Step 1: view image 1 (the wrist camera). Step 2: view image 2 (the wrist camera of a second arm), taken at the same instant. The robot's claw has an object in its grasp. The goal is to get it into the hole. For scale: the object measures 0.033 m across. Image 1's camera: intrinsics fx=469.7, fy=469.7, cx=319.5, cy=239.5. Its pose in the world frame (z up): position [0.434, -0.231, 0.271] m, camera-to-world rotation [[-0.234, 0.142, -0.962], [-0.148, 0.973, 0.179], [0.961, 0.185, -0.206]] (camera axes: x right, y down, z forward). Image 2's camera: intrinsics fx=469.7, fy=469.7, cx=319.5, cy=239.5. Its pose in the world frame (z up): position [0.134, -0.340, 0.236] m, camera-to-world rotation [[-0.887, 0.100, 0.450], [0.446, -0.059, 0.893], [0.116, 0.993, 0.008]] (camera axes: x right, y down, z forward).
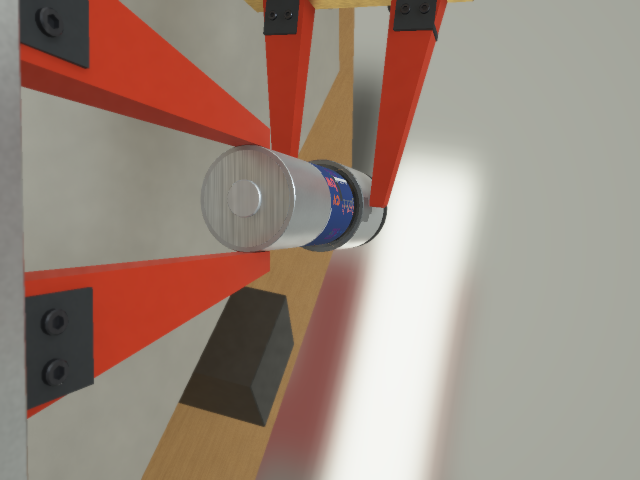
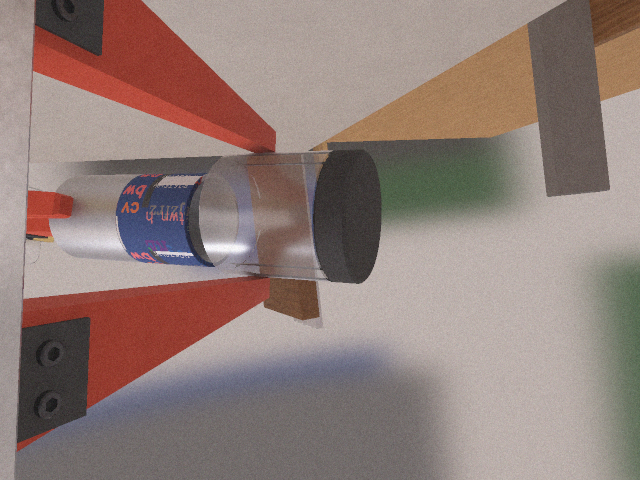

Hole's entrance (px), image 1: [319, 205]
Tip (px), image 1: [317, 206]
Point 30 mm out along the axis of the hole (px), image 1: [291, 202]
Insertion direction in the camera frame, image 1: [0.35, -0.03, 0.94]
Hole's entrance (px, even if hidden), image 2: [234, 214]
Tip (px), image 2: [215, 220]
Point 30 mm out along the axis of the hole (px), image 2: [163, 213]
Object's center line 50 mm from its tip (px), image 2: [106, 217]
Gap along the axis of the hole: 7.8 mm
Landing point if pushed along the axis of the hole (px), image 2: [234, 220]
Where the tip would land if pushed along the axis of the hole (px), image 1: [323, 206]
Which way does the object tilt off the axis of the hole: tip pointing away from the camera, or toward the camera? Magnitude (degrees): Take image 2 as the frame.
0°
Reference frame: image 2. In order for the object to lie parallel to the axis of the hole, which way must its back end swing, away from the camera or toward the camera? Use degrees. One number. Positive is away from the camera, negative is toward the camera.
0
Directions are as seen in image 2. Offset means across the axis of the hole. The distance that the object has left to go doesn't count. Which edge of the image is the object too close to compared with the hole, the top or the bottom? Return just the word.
bottom
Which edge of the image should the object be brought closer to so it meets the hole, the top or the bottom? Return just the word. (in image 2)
top
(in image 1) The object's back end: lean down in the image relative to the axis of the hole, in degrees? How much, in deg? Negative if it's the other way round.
0
